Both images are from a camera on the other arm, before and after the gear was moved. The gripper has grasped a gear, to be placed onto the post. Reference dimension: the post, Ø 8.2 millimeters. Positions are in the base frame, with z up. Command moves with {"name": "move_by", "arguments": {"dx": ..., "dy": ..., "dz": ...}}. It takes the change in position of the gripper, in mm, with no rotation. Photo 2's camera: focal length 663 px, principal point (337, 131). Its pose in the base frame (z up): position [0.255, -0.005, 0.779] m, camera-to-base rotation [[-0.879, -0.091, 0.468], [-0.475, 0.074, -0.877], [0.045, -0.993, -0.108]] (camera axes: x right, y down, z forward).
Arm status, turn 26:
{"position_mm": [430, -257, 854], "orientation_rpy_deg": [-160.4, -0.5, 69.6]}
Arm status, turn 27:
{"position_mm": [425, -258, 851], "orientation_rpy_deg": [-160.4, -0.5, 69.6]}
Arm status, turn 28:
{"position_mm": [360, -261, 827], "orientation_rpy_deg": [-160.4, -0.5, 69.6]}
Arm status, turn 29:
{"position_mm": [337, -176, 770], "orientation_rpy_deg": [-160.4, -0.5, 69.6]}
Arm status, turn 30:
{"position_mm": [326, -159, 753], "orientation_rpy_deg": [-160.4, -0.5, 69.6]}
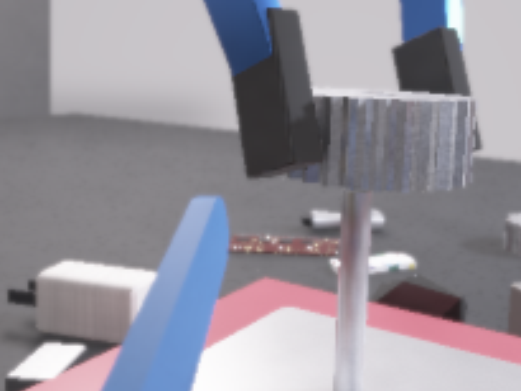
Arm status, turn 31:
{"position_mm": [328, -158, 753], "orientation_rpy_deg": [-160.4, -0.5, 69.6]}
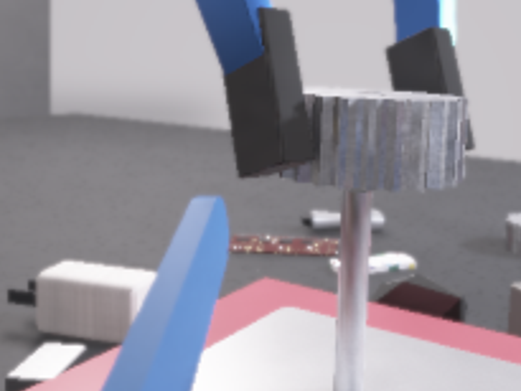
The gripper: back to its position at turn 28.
{"name": "move_by", "arguments": {"dx": 32, "dy": -103, "dz": 74}}
